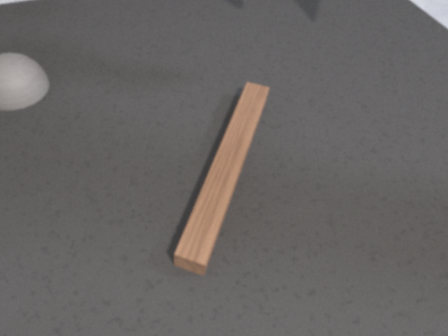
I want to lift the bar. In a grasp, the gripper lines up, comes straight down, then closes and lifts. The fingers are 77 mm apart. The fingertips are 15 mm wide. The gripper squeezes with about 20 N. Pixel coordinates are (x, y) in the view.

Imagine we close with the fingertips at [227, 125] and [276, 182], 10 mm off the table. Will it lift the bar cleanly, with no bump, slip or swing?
No
